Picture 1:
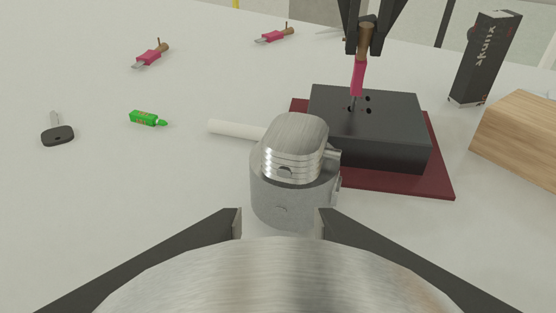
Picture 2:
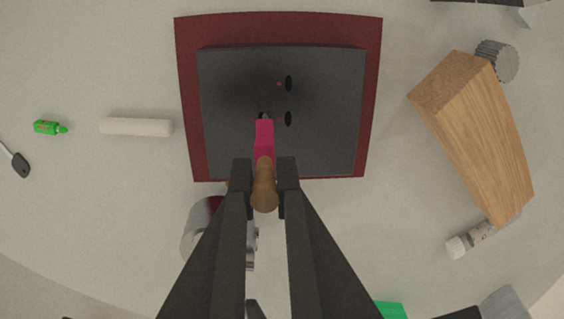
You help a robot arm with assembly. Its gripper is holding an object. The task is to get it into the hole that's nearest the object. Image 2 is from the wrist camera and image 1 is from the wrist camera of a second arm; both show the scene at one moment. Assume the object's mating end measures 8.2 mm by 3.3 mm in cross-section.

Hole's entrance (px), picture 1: [350, 109]
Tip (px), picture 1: [352, 109]
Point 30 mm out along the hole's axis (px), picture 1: [356, 70]
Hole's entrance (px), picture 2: [261, 119]
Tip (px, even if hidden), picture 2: [265, 120]
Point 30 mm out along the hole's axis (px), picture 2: [261, 145]
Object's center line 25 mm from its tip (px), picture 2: [264, 144]
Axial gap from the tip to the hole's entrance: 0.4 mm
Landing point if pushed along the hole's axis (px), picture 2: [265, 120]
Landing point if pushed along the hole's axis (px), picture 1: [352, 109]

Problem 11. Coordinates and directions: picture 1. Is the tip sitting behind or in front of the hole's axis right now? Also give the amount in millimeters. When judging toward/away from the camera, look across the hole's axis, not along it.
0.2 mm in front

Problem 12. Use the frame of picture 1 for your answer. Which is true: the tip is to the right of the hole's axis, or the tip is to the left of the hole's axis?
Right

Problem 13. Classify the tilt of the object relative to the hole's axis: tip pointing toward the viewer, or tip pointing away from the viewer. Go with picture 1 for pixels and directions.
Away

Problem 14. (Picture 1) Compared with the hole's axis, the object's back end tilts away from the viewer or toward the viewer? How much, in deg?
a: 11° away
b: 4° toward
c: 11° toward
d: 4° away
b

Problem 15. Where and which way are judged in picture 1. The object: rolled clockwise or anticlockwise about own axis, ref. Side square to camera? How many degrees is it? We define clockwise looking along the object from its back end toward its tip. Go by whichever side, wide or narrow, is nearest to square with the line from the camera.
Can't tell exactly from this view: probably between 25° clockwise and 16° anticlockwise. A closer look or another angle would help.
